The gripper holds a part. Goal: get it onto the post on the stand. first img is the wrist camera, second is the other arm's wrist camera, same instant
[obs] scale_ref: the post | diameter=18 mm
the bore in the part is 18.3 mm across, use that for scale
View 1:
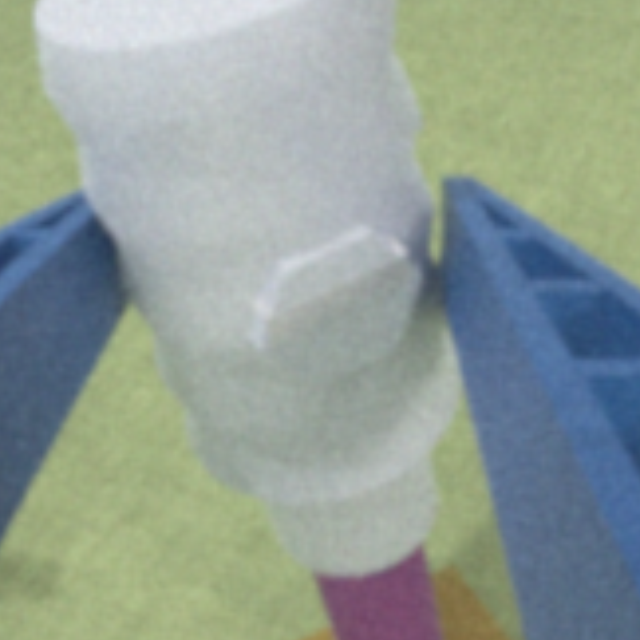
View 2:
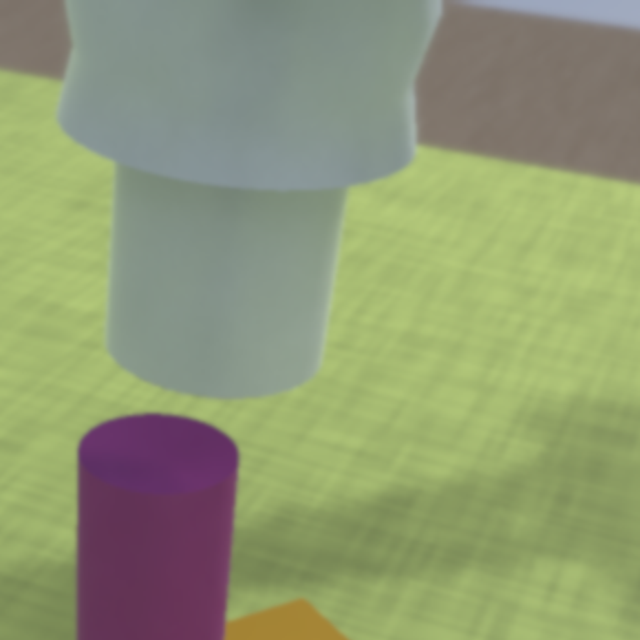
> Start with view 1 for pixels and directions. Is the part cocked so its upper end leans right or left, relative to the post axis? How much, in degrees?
Left, 1 deg
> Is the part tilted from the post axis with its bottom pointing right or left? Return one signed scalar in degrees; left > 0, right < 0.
-1
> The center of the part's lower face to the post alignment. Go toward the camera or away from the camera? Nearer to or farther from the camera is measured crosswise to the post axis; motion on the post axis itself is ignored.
Away
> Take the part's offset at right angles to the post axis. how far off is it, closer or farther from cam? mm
closer, 6 mm
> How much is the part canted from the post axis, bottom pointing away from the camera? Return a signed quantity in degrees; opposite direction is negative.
2
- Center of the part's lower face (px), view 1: [355, 507]
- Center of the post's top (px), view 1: [361, 531]
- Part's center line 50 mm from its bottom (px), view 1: [272, 224]
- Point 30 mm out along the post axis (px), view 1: [324, 391]
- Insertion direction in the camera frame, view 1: [0.16, 0.78, 0.60]
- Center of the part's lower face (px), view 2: [213, 348]
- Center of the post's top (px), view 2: [158, 451]
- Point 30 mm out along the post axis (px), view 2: [171, 186]
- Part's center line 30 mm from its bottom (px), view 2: [243, 60]
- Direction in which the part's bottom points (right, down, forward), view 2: [-0.09, 0.82, 0.56]
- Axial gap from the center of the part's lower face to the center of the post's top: 12 mm
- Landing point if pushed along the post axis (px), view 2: [206, 447]
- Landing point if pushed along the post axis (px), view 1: [368, 558]
